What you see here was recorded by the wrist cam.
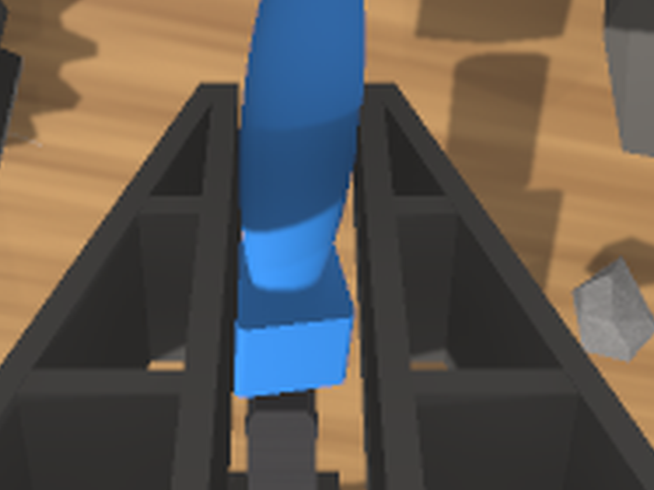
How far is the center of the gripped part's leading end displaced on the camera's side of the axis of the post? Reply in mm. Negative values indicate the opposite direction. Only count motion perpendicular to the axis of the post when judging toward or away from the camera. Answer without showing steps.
-3.6

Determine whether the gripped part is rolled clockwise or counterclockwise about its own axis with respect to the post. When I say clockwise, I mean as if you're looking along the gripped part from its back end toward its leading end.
counterclockwise

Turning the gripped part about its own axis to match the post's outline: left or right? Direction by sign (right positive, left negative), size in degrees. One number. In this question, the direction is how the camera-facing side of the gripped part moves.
-12

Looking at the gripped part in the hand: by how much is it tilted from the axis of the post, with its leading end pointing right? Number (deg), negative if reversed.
-4

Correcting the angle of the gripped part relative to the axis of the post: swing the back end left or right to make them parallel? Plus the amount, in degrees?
4° left

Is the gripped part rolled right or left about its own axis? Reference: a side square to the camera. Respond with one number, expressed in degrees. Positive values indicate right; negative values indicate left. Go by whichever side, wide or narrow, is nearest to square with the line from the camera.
16

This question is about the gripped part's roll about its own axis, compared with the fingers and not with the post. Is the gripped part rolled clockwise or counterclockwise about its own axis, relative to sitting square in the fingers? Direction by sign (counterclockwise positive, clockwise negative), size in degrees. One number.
12

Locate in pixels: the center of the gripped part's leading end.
(279,347)

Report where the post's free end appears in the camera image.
(281,390)

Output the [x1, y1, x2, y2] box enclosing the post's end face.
[255, 370, 307, 412]

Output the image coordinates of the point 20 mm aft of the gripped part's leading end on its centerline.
(291,227)

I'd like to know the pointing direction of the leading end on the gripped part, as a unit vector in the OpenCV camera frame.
[-0.07, 0.73, 0.68]

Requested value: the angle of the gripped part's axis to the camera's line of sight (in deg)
38

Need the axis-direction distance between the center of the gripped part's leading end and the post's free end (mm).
3.2

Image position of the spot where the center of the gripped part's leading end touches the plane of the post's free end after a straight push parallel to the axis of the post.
(280,365)

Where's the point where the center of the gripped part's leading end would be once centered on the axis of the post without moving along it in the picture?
(281,373)

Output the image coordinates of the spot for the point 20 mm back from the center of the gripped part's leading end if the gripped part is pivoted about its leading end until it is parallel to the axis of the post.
(278,226)
